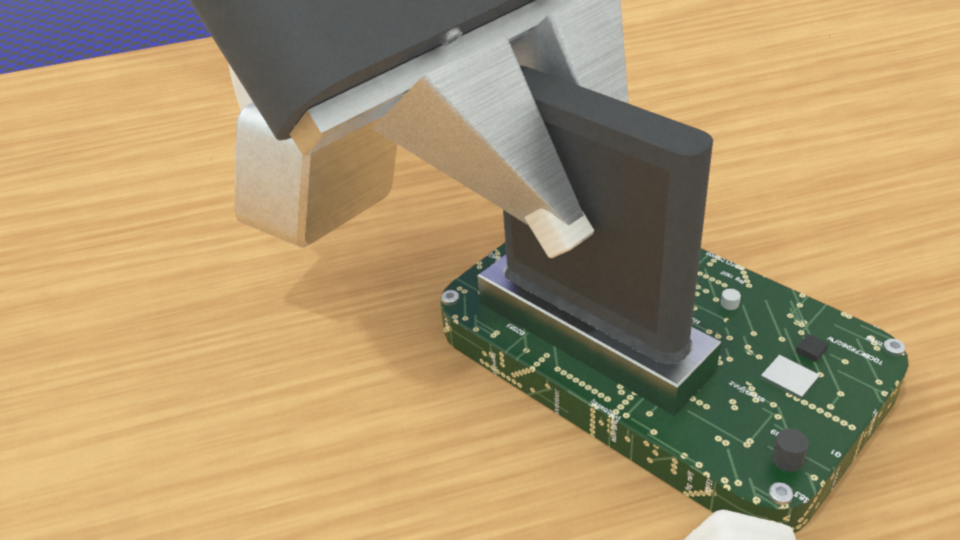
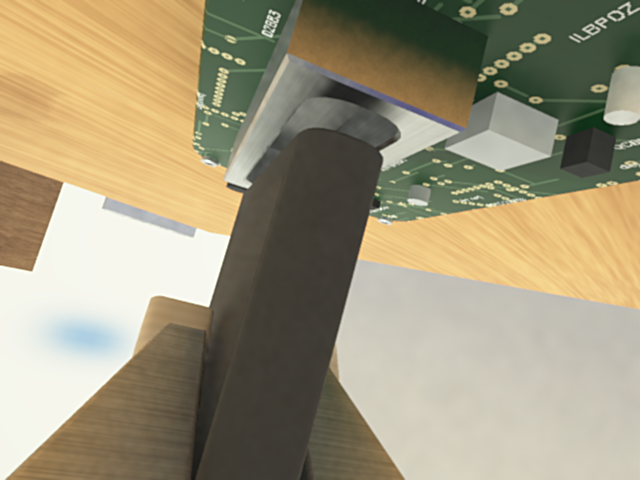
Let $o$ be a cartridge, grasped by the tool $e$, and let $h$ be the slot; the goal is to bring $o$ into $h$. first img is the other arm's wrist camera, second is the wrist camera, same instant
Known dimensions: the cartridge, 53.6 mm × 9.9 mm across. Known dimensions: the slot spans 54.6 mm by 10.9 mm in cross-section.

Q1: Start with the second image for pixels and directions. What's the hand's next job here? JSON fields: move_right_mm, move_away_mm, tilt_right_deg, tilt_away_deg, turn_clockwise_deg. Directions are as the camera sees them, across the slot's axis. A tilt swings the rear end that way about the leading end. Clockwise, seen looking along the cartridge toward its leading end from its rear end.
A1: {"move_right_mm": 0.1, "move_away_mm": -0.2, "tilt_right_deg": 0, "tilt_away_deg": 0, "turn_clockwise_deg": 0}

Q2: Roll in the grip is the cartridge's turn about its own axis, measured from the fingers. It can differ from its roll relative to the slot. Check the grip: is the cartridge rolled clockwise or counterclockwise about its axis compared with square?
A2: counterclockwise
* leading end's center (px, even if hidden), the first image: (593, 298)
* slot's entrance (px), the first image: (592, 305)
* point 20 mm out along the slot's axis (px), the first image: (593, 244)
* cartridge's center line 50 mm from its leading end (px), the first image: (595, 126)
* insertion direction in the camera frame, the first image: [0.07, 0.76, 0.65]
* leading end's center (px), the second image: (292, 180)
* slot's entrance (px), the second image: (297, 165)
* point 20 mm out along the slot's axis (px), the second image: (262, 288)
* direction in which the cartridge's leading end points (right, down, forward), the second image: [0.26, -0.96, 0.13]
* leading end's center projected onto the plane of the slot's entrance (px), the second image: (296, 165)
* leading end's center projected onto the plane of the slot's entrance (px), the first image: (593, 306)

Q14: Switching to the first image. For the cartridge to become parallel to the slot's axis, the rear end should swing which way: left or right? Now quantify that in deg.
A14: 0°
